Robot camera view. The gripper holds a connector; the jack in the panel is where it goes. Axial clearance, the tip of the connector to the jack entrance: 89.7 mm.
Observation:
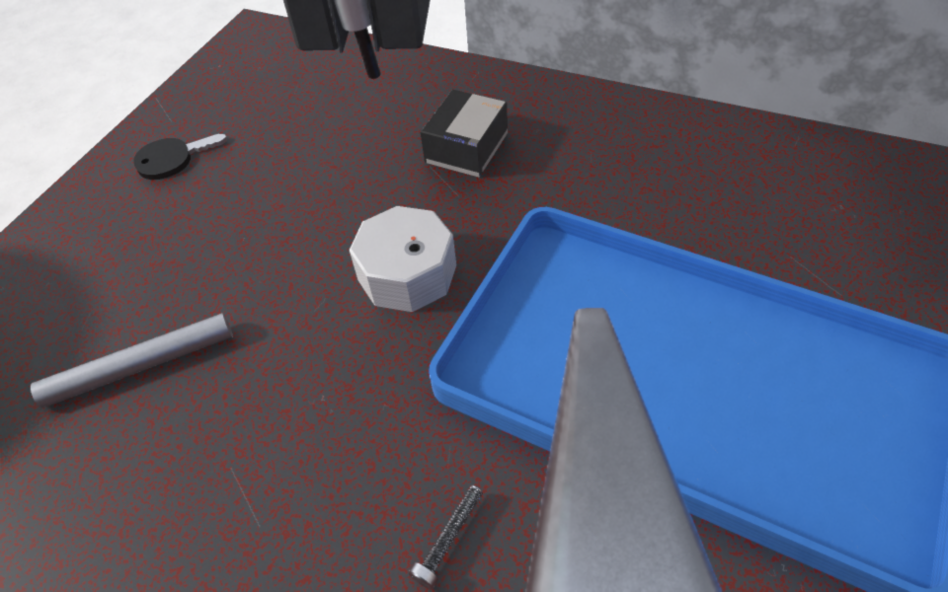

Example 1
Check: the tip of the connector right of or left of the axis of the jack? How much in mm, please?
2 mm left

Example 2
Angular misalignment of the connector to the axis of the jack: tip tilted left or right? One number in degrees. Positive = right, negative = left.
+5

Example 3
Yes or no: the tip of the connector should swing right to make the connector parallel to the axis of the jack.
No

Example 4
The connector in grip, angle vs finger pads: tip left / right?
Right

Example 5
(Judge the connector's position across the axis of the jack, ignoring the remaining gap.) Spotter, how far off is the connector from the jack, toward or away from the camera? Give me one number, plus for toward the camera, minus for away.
+11 mm

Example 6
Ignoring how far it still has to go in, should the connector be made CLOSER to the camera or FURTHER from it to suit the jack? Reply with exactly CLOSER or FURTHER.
FURTHER
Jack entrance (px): (414, 247)
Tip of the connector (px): (374, 76)
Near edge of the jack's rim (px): (415, 252)
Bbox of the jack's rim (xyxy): [408, 243, 420, 252]
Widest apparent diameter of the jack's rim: 12 px
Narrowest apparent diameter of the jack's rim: 9 px
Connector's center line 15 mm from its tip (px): (361, 31)
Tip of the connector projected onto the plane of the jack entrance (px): (412, 268)
